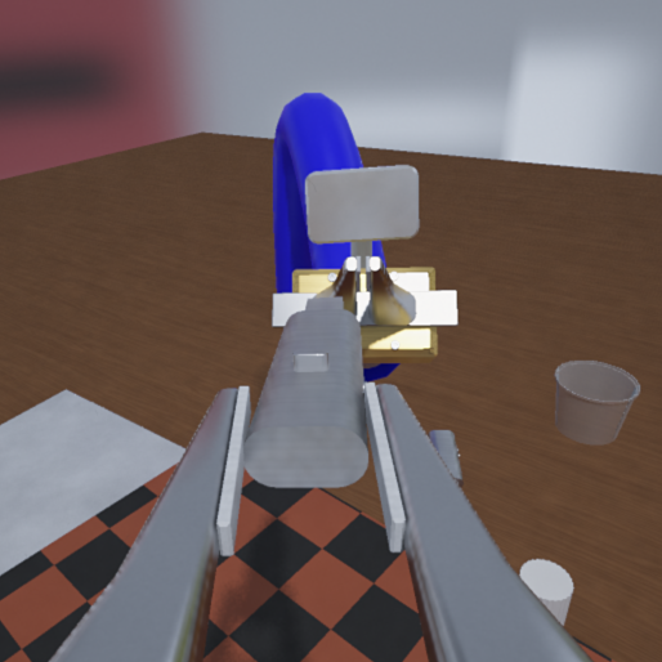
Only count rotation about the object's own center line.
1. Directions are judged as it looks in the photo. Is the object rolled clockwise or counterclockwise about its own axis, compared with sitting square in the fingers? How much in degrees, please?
counterclockwise, 2 degrees
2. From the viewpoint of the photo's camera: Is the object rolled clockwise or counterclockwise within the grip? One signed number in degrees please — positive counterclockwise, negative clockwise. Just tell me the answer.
+2
